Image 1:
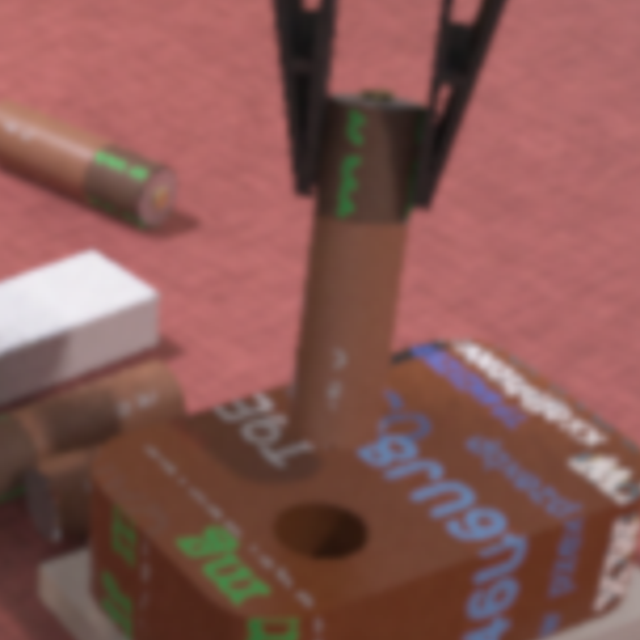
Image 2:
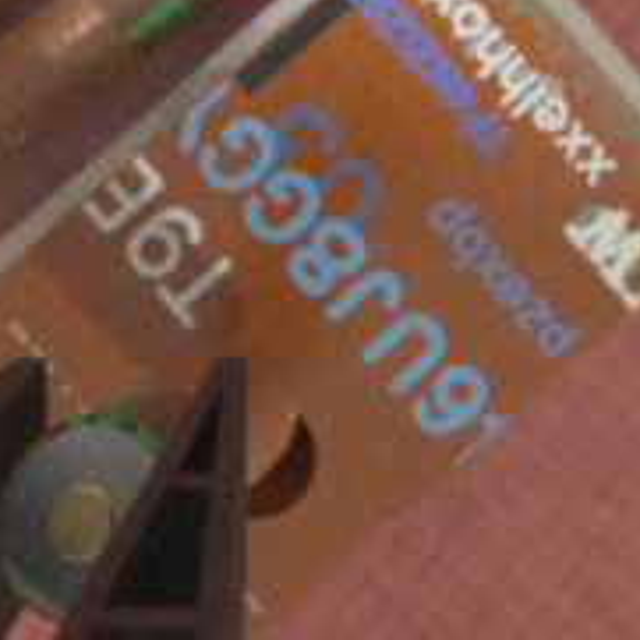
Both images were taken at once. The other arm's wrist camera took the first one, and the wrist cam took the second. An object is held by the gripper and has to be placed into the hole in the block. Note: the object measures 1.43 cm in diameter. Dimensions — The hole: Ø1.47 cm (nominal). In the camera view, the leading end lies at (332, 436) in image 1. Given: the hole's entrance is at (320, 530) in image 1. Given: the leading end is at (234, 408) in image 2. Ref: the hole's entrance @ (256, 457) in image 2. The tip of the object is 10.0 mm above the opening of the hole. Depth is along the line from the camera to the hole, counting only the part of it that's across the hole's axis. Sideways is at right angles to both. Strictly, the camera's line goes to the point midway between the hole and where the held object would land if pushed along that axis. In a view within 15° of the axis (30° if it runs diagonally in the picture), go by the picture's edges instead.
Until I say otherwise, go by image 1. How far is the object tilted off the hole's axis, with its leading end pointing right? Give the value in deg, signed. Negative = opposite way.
-1
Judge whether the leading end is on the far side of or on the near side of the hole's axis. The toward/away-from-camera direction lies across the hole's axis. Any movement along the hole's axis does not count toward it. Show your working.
Image 1: leading end at (332, 436), hole at (320, 530)
Image 2: leading end at (234, 408), hole at (256, 457)
Let g be the gap along the axis, d the offset away from image 1's camera, and s the offset to the right in image 1
s ≈ 0.0 mm
In image 1 it looks 14.3 mm out along the axis: 0.81 g + 0.59 d = 14.3
In image 2 it looks -3.6 mm out along the axis: 0.49 g - 0.79 d - 0.36 s = -3.6
Solving: g = 9.9 mm, d = 10.7 mm
=> Far side
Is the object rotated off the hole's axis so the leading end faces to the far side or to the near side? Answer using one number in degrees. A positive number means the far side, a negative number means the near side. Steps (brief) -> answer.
If it were straight, the object would be seen about 57° from end-on
It's seen about 74° from end-on
Its tail end leans 74 - 57 = 17° to the far side, so its leading end points to the near side
=> -17
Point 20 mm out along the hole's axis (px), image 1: (334, 419)
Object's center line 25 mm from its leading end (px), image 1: (353, 274)
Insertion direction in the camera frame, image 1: [-0.02, 0.78, 0.63]
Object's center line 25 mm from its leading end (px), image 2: (174, 453)
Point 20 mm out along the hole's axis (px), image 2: (214, 557)
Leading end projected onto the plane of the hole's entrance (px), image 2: (253, 368)
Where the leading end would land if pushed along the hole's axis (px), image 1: (325, 490)
